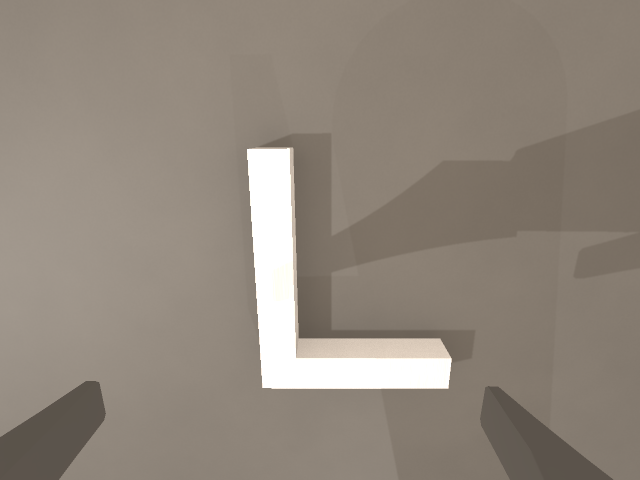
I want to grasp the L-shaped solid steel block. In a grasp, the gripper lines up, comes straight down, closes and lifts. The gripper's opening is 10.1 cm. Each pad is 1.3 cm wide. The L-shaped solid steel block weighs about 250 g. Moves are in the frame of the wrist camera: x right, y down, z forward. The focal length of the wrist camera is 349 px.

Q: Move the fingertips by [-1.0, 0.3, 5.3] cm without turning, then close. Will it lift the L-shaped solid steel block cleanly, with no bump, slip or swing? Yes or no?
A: No

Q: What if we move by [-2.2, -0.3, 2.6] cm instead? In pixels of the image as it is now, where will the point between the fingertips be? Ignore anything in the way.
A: [232, 357]

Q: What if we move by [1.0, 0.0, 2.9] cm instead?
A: [325, 362]

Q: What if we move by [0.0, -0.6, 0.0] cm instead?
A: [291, 378]

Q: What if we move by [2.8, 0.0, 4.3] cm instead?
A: [373, 350]
